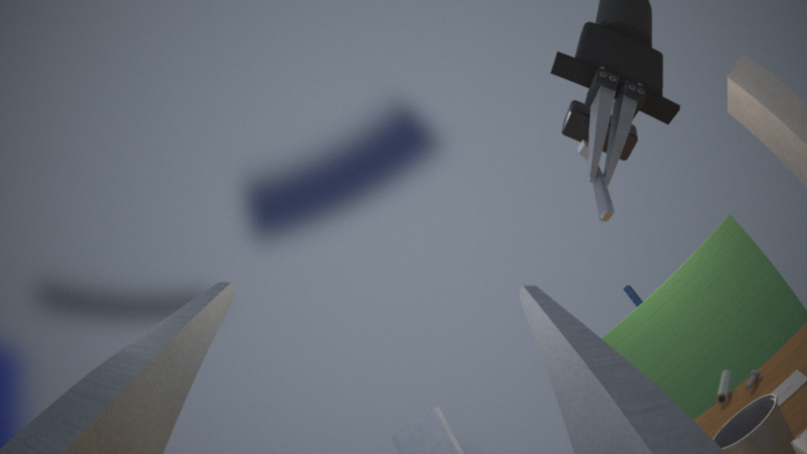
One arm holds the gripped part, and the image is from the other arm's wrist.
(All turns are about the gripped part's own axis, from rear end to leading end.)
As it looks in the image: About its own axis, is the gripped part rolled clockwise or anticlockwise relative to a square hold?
Clockwise
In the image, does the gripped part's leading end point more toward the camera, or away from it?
Toward
